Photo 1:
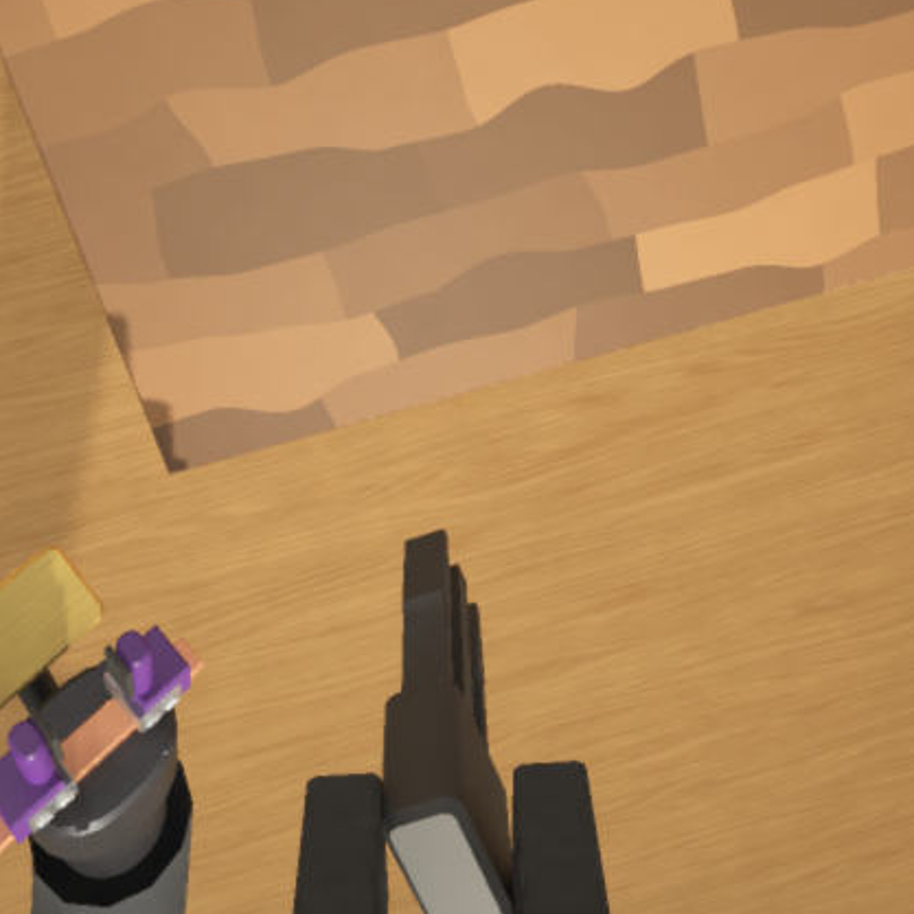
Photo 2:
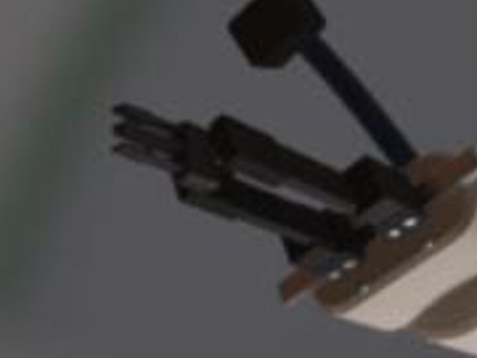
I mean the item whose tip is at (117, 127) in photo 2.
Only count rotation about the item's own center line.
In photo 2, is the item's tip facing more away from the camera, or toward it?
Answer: Toward

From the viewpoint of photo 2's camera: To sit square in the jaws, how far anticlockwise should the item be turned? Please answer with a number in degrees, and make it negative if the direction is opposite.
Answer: 18
